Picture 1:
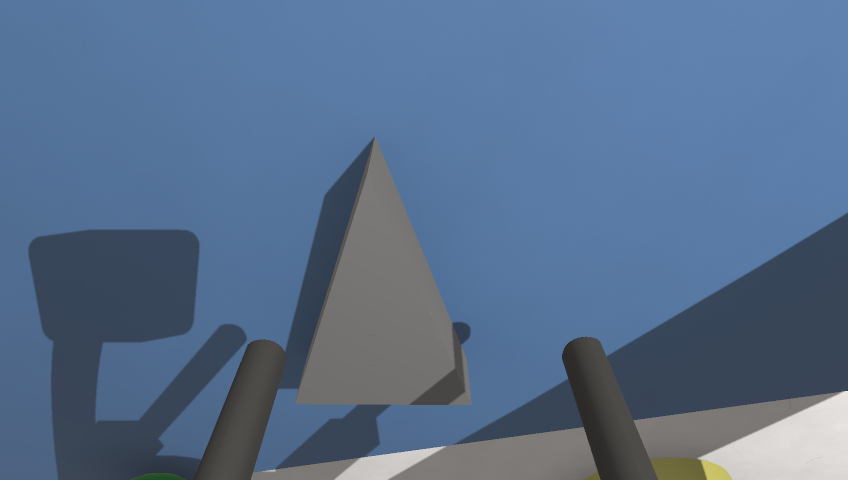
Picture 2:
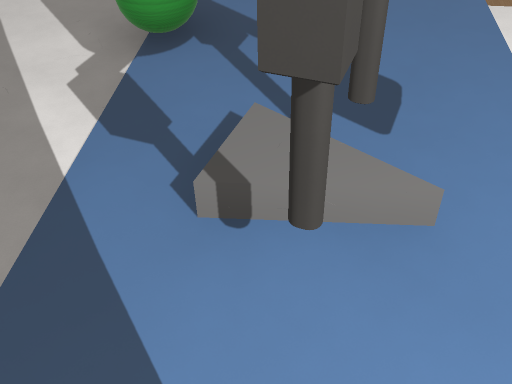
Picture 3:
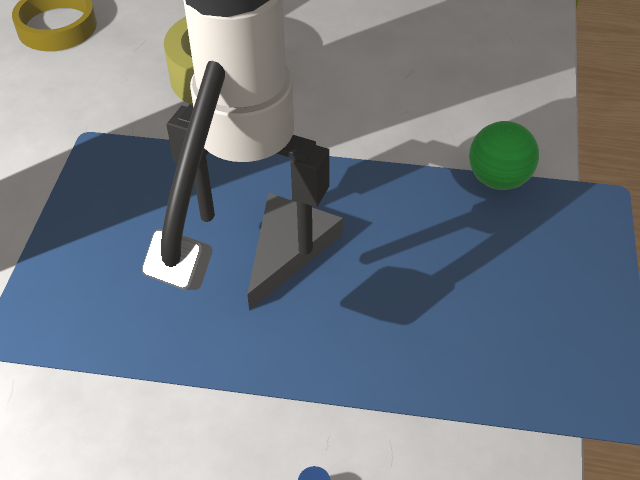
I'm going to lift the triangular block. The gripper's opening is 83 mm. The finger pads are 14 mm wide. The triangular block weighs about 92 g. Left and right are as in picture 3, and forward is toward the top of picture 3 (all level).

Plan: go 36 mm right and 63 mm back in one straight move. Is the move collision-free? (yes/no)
yes
